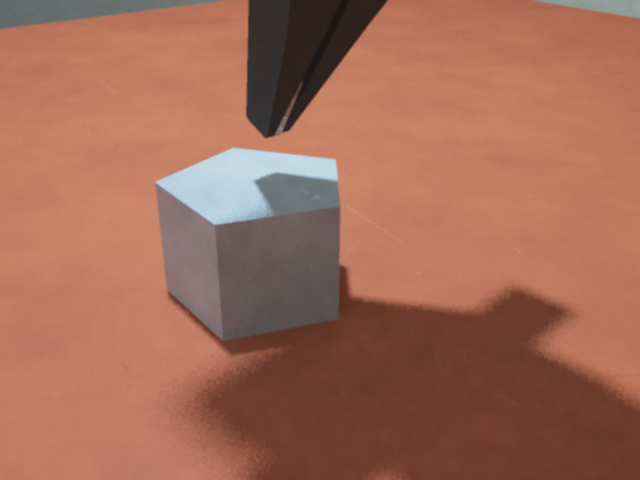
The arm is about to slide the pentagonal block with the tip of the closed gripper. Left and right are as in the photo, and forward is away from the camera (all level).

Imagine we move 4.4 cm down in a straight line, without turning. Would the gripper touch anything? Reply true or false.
true
